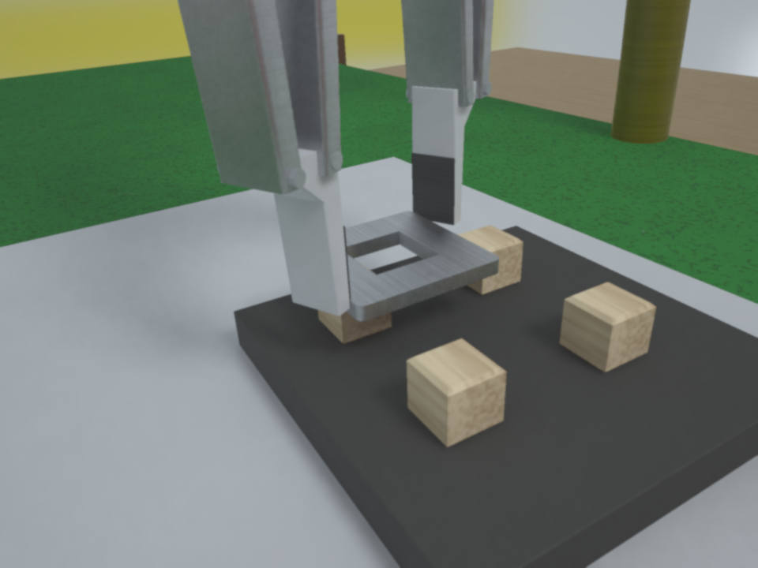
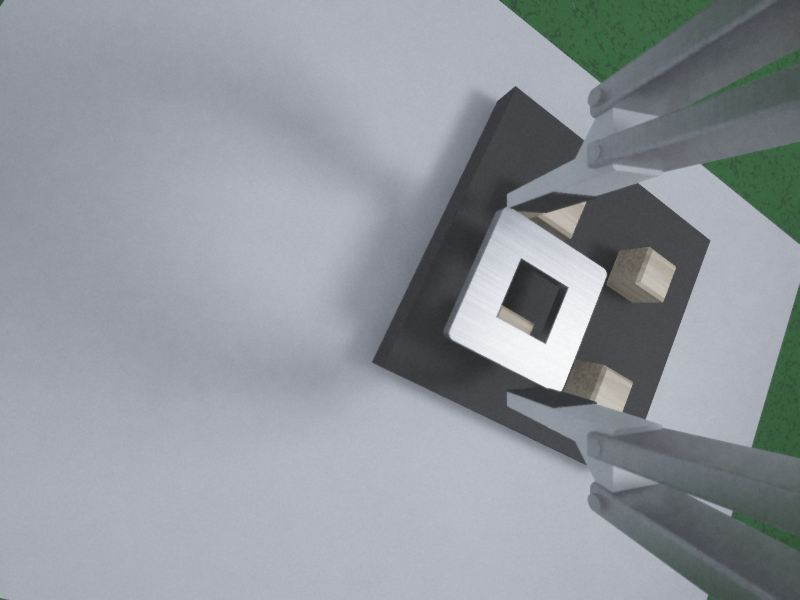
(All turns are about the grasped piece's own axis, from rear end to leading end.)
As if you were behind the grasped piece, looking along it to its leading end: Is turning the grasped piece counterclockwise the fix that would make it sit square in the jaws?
Yes
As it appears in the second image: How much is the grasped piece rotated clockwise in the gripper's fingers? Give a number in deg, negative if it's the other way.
26
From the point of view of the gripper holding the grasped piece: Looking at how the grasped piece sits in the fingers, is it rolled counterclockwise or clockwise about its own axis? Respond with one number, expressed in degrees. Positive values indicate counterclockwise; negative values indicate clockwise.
-26
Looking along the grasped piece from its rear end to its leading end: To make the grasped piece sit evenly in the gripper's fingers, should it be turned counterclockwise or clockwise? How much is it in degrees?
26° counterclockwise
